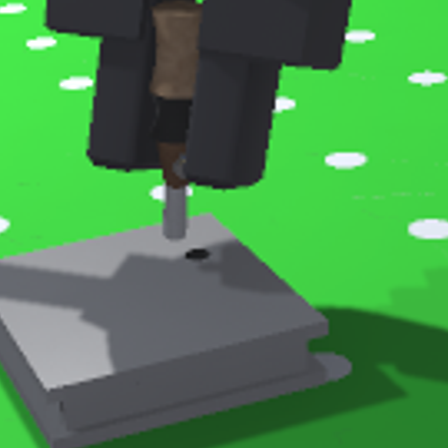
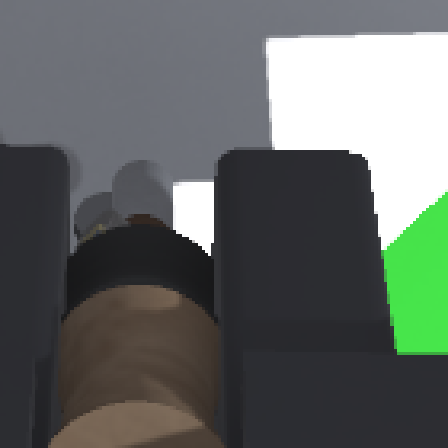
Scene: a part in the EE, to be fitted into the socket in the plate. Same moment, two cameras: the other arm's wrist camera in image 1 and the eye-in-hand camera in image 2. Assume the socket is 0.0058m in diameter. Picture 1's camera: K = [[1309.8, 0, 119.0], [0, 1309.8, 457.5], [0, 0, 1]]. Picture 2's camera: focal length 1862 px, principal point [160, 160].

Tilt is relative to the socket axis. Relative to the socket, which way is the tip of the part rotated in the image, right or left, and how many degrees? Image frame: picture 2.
Right, 4.2 degrees
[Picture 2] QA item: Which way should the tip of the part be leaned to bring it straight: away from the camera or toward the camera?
The tip should be leaned 2.6° away from the camera.
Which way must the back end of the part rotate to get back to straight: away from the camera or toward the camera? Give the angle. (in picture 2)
Toward the camera, 2.6°
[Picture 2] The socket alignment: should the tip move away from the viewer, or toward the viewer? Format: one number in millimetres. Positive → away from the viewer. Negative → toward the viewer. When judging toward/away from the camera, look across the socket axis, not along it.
5.1
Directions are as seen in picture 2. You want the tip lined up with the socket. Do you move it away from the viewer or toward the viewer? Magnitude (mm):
5.1 mm away
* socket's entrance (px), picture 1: [197, 254]
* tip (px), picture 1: [174, 235]
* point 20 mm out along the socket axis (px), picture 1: [193, 168]
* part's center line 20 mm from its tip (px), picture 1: [177, 146]
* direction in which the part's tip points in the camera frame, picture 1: [-0.01, 0.84, 0.54]
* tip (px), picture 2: [142, 187]
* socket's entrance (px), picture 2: [106, 223]
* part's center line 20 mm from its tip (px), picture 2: [140, 290]
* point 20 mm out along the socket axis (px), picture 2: [116, 312]
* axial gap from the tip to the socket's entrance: 6.6 mm
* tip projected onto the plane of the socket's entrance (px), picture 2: [137, 163]
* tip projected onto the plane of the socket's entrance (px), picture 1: [176, 263]
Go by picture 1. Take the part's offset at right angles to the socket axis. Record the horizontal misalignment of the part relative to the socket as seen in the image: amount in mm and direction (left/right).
4.8 mm left
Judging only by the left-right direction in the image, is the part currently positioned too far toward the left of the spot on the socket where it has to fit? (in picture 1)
Yes
